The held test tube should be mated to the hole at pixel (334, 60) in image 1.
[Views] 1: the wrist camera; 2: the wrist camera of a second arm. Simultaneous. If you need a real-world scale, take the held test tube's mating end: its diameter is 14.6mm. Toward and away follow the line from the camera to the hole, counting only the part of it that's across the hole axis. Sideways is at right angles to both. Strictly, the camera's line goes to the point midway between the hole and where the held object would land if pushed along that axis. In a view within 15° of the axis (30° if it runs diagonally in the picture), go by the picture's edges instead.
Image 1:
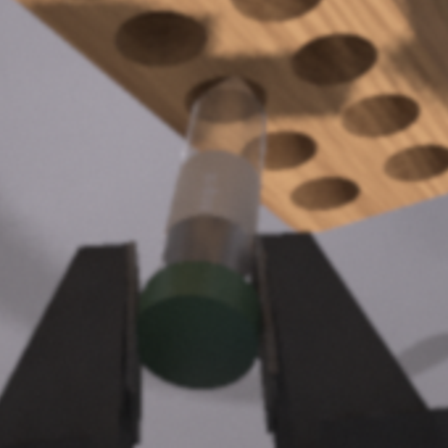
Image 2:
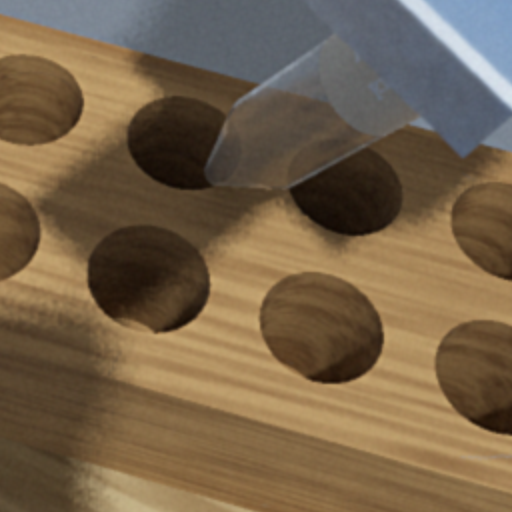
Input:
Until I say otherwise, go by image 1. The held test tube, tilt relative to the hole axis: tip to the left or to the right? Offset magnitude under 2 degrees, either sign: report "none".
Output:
right

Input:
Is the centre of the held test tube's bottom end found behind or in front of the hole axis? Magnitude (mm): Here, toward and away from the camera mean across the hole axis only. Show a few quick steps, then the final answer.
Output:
Image 1: tip at [234, 83], hole at [334, 60]
Image 2: tip at [214, 174], hole at [148, 277]
Let g be the gap along the axis, d the offset away from image 1's camera, and s the offset to the right in image 1
s ≈ -21.0 mm
In image 1 it looks 1.3 mm out along the axis: 0.82 g + 0.58 d + 0.04 s = 1.3
In image 2 it looks 4.4 mm across the axis (right is positive): -0.95 d - 0.32 s = 4.4
Solving: g = 0.9 mm, d = 2.4 mm
=> 2.4 mm behind

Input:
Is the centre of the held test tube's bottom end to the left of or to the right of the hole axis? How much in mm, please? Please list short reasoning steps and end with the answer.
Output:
Tip at [234, 83], hole at [334, 60]
Gap along the axis ≈ 0.9 mm
Pushed straight in, it lands at [234, 80]
Its miss has a component of 101.9 px to the left
Scale that way ≈ 4.85 px/mm
Offset = 101.9 / 4.85 = 21.0 mm
=> 21.0 mm left

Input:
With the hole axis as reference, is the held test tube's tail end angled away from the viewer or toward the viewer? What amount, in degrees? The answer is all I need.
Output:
24 degrees toward
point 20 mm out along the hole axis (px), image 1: [350, 146]
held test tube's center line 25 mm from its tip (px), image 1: [223, 157]
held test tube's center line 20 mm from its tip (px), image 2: [299, 122]
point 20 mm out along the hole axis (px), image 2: [174, 200]
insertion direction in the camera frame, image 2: [-0.09, 0.50, 0.86]
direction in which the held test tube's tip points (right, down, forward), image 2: [-0.46, 0.29, 0.84]
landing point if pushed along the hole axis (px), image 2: [213, 177]

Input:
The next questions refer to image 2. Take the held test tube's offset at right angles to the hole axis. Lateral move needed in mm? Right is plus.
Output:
-3.9 mm

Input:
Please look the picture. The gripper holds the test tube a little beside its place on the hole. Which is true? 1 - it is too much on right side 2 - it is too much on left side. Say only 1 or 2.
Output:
1
